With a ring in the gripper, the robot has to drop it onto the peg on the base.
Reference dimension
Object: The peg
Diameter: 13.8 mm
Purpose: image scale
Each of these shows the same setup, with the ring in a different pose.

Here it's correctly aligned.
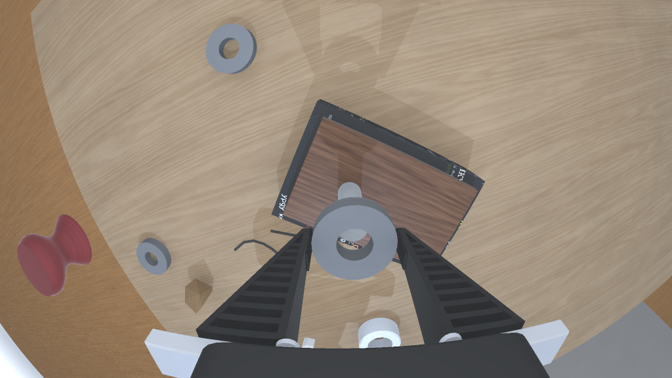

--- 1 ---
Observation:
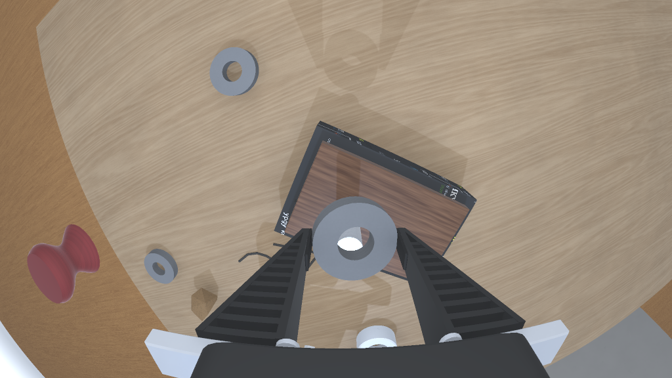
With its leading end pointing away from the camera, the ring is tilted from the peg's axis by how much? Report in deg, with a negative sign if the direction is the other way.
3
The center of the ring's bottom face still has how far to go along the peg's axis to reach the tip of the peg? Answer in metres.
0.013 m

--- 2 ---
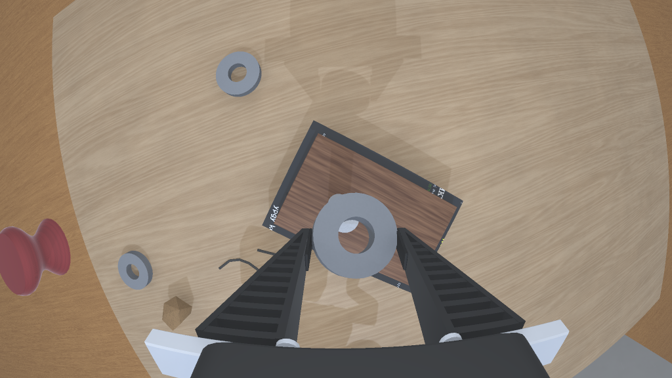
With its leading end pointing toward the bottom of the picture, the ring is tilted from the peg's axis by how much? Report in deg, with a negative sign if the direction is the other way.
20
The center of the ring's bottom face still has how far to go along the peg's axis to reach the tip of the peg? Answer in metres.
Unclear from nearly end-on: about 0.004 to 0.020 m. A look from the side would help.

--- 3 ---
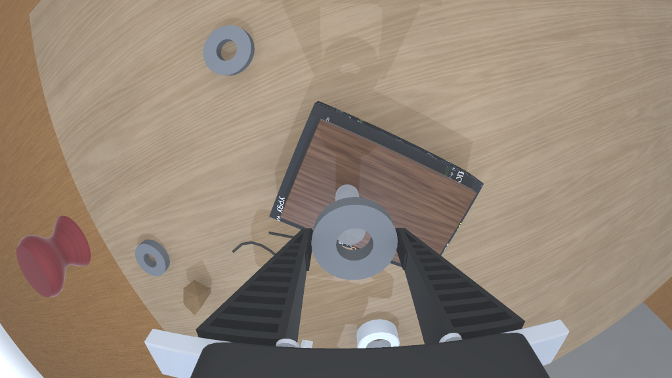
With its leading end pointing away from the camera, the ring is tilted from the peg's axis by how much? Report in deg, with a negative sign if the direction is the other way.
1
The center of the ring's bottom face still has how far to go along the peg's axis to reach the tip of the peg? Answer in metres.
0.005 m

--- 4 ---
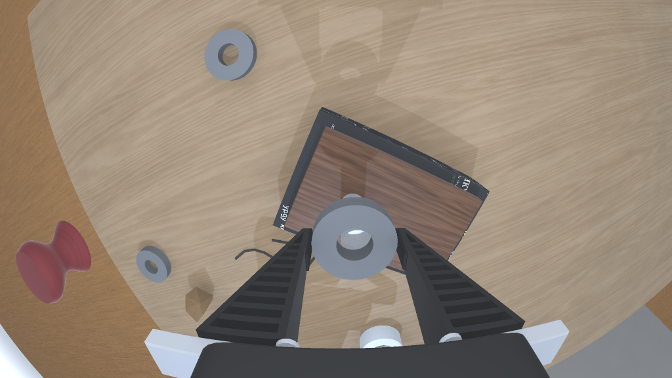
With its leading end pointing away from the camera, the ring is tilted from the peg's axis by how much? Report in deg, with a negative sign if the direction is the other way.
0
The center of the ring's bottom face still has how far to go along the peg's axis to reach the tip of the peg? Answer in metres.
0.001 m
